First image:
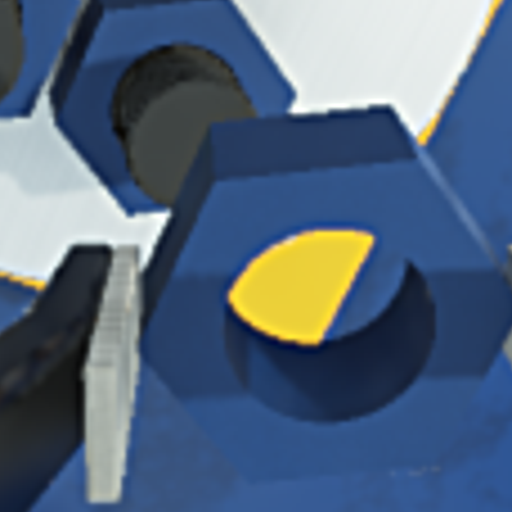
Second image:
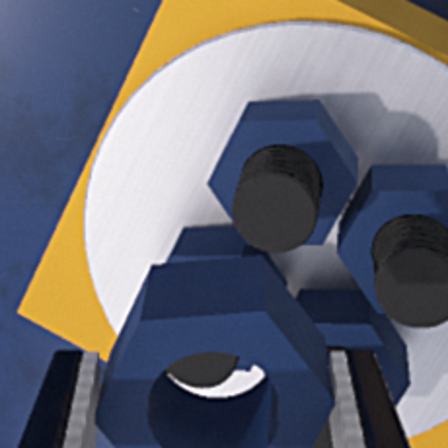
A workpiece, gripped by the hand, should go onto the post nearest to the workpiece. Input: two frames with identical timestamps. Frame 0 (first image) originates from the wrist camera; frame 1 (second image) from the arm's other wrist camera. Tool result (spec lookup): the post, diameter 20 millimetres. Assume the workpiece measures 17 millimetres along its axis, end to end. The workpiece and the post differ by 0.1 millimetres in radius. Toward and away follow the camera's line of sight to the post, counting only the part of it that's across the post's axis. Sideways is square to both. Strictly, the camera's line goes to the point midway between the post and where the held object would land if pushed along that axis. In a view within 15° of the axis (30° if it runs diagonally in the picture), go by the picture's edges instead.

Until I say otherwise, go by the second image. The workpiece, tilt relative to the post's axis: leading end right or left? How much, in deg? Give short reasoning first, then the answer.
Leading end at (216, 344)
10 mm back along its center line: (214, 382)
If it were straight, that would be at (205, 381)
The difference has a component of 9.0 px right
At about 6.33 px/mm, that's 9.0 / 6.33 = 1.4 mm
Its tail end leans asin(1.4 / 10) = 8° that way, so its leading end points left
Answer: Left, 8 degrees
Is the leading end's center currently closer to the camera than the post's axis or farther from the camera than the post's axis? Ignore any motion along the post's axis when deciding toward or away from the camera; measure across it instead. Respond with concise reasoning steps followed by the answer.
The second image: leading end at (216, 344), post at (274, 213)
The first image: leading end at (312, 256), post at (196, 148)
Let g be the gap along the axis, d the offset away from the second image's camera, and s the offset to the right in the second image
s ≈ -4.3 mm
In the second image it looks 23.6 mm out along the axis: 0.43 g + 0.9 d + 0.02 s = 23.6
In the first image it looks 15.5 mm out along the axis: 0.37 g - 0.75 d - 0.55 s = 15.5
Solving: g = 45.1 mm, d = 4.8 mm
Answer: Farther
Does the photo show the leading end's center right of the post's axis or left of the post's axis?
Left
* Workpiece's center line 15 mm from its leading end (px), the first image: (327, 320)
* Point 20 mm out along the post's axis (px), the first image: (222, 203)
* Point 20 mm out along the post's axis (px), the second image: (263, 256)
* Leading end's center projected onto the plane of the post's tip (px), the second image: (250, 227)
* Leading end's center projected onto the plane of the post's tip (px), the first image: (234, 120)
